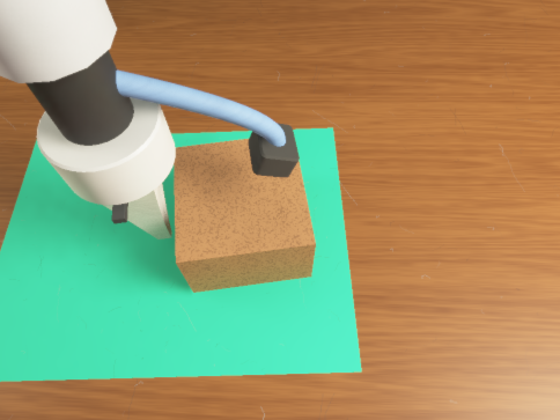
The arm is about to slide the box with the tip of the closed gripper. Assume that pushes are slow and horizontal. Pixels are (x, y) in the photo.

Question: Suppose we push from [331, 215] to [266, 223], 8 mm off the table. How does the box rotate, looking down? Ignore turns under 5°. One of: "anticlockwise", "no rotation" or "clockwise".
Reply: no rotation
